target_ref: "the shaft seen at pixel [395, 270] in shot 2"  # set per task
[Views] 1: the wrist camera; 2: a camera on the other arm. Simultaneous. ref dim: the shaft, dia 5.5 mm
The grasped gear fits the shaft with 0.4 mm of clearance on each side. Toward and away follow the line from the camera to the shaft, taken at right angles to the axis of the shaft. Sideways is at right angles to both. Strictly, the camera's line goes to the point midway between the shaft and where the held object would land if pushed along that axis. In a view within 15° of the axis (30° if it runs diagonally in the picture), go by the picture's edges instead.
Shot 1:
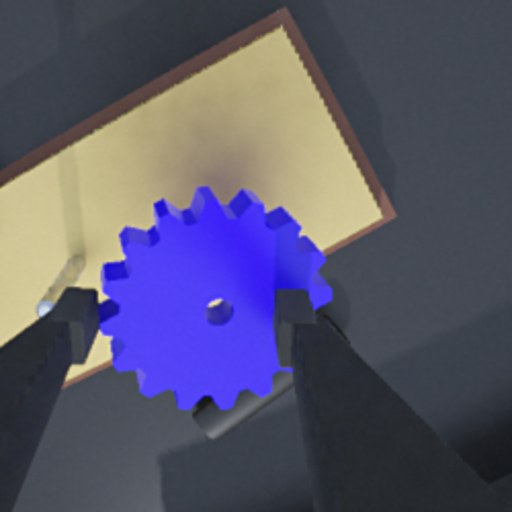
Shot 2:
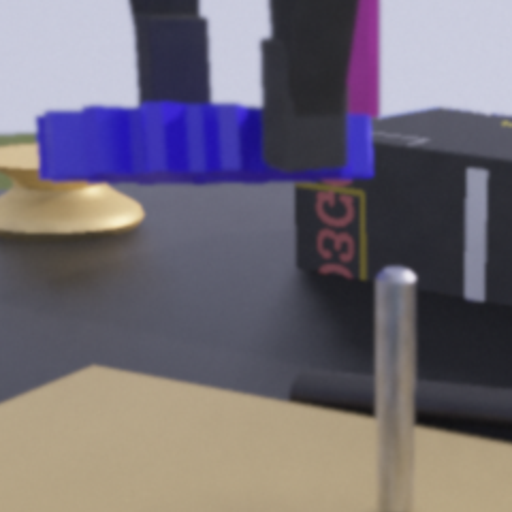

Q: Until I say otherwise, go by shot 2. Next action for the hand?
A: Tilt the grasped gear's tail end 14° toward the camera, pivoting on its leading end. Shift the grasped gear 26.0 mm right and 31.4 mm toward the camera. Then push it straight on.
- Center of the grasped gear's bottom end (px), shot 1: (210, 293)
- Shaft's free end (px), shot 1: (45, 312)
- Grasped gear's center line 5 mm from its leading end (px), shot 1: (215, 303)
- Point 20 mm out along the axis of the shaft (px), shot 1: (23, 348)
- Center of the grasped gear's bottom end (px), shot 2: (214, 178)
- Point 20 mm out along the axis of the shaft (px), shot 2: (395, 131)
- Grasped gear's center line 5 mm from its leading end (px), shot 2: (212, 147)
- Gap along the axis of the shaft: 7.0 mm
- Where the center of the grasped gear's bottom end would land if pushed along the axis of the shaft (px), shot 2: (216, 221)
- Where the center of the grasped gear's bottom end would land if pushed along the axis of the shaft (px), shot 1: (211, 282)
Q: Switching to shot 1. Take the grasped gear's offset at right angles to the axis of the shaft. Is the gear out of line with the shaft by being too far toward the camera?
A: Yes
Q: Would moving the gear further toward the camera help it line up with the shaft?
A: No
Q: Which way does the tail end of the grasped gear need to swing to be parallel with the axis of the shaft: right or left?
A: Left
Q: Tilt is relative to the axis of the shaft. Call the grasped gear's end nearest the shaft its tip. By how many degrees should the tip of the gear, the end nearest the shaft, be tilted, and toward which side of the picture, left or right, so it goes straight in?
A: 14° to the right
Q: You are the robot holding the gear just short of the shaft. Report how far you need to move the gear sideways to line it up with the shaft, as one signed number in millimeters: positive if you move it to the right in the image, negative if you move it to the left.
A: -33.9 mm
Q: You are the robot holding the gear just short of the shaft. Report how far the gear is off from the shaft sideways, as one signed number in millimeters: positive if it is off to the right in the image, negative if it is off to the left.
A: +33.9 mm
